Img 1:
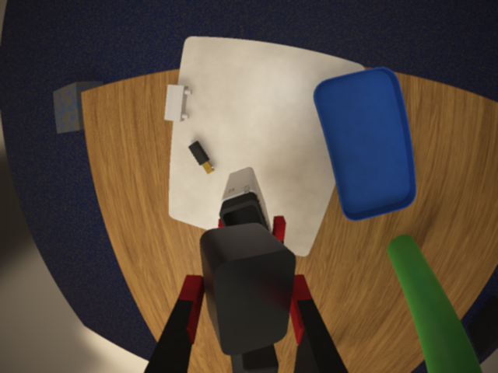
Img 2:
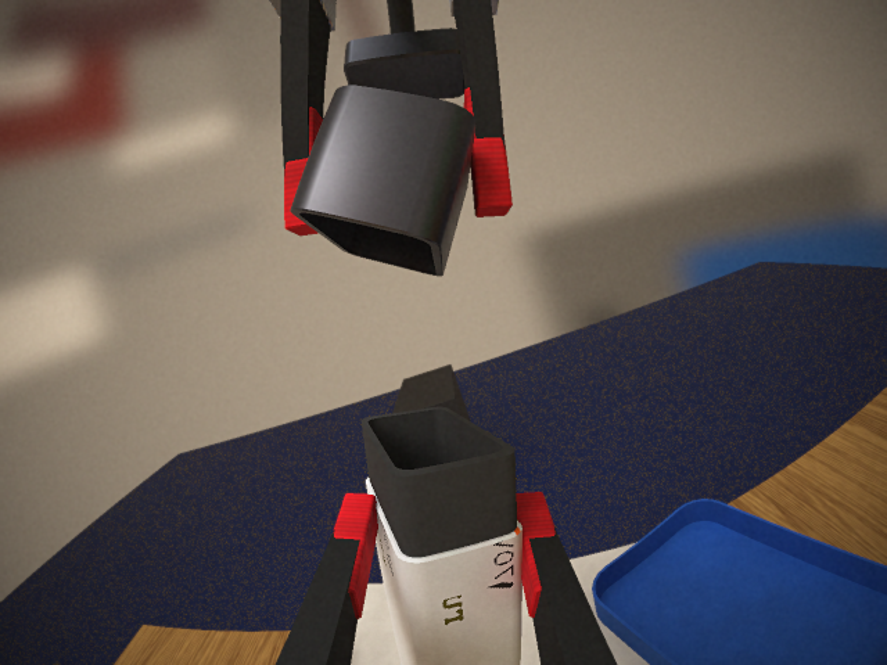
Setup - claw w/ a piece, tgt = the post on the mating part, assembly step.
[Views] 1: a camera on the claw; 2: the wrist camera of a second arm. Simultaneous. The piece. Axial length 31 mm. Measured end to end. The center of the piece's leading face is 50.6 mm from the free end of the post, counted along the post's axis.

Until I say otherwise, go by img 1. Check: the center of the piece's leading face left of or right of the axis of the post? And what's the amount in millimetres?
8.4 mm left
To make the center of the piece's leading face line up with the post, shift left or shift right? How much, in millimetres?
8.4 mm right
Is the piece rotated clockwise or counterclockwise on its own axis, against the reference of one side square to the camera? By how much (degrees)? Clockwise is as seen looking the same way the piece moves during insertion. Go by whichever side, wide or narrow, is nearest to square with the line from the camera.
21.6° clockwise
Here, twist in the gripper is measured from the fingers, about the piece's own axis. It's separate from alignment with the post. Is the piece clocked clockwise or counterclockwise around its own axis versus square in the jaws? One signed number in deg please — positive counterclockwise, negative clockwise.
0.5
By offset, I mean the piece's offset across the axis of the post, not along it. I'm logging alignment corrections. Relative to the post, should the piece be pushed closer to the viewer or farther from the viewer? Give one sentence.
It should be pushed farther from the viewer.
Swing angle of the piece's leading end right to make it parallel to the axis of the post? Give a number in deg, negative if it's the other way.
19.6
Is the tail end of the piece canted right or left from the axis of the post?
Right
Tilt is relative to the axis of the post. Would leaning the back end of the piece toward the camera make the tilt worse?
Yes
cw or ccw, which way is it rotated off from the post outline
cw
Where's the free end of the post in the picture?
(248, 236)
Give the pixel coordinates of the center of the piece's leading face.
(234, 274)
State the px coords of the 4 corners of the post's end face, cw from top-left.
(217, 211), (255, 198), (277, 258), (242, 268)
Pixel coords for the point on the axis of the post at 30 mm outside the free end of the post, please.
(249, 258)
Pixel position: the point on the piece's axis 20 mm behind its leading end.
(247, 296)
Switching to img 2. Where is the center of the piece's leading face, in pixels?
(379, 249)
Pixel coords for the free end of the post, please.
(425, 433)
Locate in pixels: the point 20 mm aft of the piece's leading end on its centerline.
(400, 182)
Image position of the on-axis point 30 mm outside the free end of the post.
(415, 322)
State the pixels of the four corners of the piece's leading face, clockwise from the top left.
(279, 205), (440, 241), (443, 278), (346, 254)
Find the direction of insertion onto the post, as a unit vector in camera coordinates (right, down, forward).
[0.08, 1.00, 0.06]
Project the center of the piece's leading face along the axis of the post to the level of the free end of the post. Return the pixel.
(396, 431)
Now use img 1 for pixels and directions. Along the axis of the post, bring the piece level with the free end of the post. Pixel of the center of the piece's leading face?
(237, 232)
